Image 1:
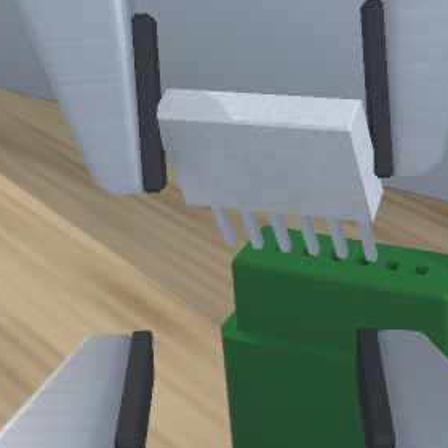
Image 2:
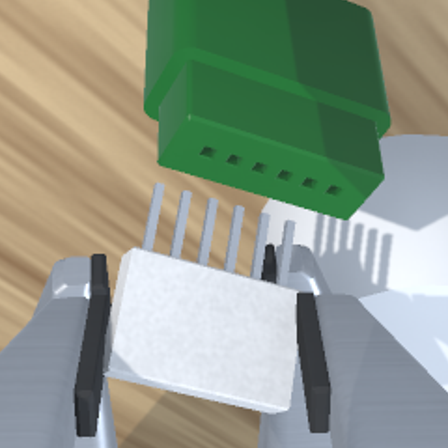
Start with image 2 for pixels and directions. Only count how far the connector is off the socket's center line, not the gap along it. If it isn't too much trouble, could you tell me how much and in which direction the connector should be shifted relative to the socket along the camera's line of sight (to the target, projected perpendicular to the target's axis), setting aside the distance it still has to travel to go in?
2 mm toward the camera
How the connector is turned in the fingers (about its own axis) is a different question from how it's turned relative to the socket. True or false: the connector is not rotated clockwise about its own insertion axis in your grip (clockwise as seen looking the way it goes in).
False
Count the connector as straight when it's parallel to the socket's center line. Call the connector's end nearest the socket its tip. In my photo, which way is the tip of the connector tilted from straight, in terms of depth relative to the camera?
Toward the camera
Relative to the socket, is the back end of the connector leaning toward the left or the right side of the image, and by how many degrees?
Toward the left side, 11 degrees
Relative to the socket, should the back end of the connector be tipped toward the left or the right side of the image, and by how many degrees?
Toward the right side, 11 degrees
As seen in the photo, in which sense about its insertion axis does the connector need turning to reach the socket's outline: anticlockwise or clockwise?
clockwise
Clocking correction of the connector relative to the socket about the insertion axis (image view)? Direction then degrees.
CW 3 deg
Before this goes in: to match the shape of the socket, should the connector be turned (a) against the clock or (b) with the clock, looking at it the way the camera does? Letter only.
b
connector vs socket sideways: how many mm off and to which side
6 mm, left
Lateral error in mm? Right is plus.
-6 mm
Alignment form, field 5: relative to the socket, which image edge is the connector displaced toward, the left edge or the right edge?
Left edge
